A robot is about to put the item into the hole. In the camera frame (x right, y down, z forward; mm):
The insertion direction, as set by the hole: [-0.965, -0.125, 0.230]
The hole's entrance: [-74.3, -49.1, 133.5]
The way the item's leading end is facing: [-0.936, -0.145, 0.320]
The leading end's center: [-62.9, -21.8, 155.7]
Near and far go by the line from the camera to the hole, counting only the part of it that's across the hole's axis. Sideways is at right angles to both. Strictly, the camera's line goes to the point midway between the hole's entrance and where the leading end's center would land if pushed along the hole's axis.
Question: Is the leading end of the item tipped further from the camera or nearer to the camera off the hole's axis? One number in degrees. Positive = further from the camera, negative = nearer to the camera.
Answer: 6
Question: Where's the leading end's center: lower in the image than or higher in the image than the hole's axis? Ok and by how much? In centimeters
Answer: lower, 3.02 cm
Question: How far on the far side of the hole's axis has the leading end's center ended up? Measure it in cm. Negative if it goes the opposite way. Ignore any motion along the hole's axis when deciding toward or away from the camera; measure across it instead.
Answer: 1.92
